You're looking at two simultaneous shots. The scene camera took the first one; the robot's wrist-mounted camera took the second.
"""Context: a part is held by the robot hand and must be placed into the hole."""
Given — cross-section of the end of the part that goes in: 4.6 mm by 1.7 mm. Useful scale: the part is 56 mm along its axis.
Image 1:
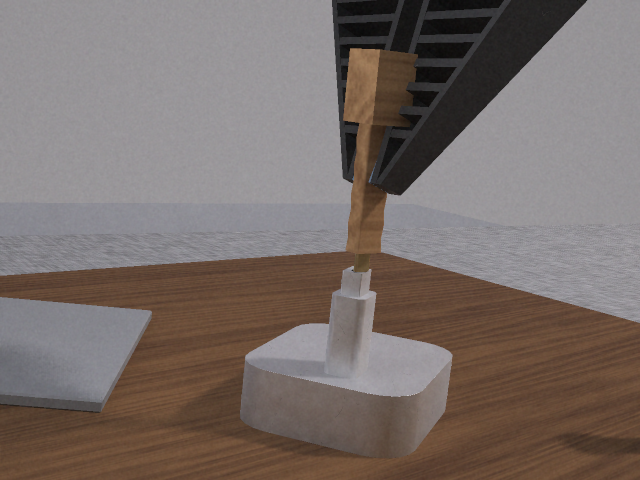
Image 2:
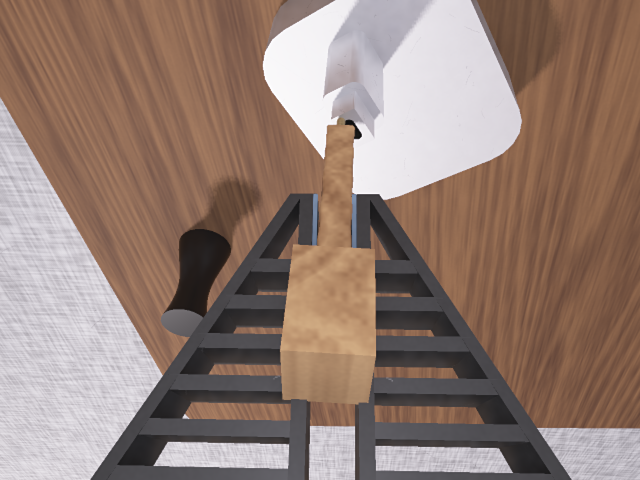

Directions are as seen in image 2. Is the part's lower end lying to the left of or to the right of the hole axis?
left

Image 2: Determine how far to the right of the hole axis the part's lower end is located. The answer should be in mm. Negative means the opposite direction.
-2.4

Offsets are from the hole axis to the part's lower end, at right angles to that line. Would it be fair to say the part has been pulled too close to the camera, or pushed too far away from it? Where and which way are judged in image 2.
pulled

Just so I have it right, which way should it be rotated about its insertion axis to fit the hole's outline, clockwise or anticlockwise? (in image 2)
Anticlockwise

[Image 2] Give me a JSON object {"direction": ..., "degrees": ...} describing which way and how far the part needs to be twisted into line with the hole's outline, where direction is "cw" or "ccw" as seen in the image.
{"direction": "ccw", "degrees": 33.3}

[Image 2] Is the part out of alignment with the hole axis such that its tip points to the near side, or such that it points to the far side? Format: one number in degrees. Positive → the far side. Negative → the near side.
+0.5
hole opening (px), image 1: (357, 269)
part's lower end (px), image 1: (361, 271)
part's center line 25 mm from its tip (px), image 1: (371, 175)
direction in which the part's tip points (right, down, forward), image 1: [-0.09, 0.98, 0.17]
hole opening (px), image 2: (352, 129)
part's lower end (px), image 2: (340, 126)
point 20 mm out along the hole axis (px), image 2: (349, 198)
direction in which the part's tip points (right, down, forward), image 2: [0.06, -0.72, 0.69]
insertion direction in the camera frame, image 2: [0.06, -0.72, 0.69]
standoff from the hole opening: 0.2 mm
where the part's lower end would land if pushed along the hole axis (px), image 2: (340, 126)
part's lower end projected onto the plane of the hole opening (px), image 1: (361, 272)
